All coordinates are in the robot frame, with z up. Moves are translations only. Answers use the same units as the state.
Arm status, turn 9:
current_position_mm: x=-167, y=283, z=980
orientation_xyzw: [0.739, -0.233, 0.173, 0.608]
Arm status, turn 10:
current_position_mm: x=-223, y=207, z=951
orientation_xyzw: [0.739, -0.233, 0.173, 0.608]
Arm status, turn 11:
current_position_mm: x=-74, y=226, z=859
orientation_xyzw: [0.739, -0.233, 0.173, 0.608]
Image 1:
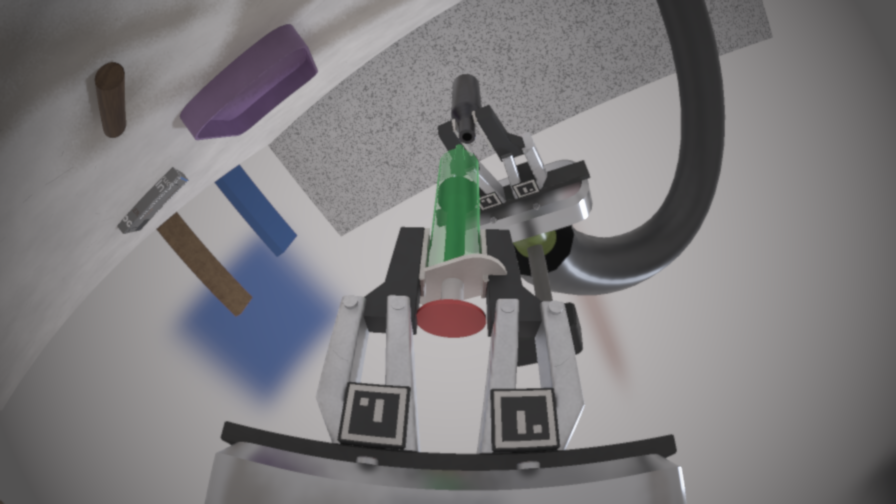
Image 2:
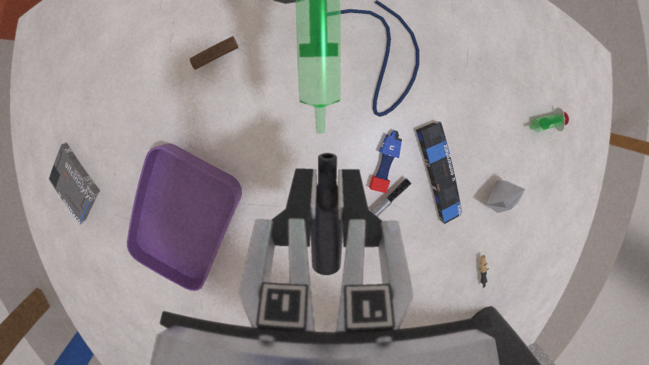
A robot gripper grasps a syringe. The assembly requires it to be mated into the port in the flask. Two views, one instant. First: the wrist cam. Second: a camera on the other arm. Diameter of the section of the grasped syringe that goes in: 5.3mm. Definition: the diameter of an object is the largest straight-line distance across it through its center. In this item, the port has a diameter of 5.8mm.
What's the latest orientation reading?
[0.739, -0.233, 0.173, 0.608]
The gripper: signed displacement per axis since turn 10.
x=149, y=19, z=-92
